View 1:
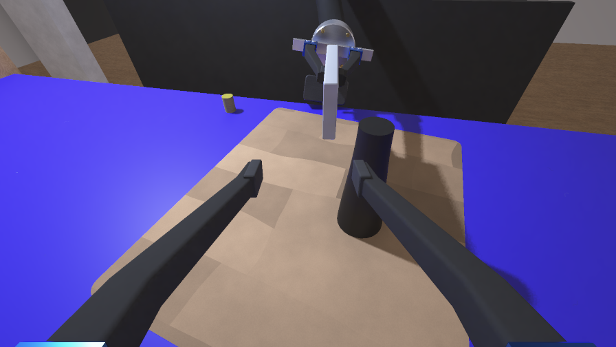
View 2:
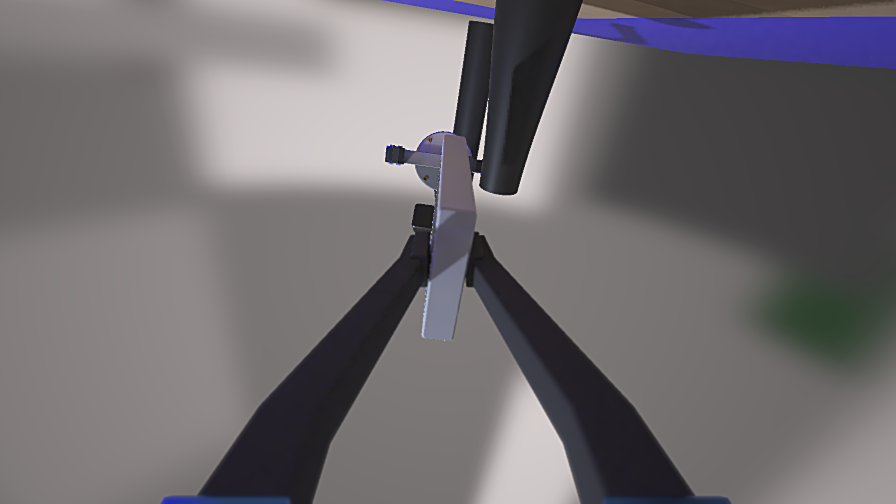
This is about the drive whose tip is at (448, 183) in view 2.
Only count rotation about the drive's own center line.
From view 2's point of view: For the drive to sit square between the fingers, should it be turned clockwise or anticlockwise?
Anticlockwise
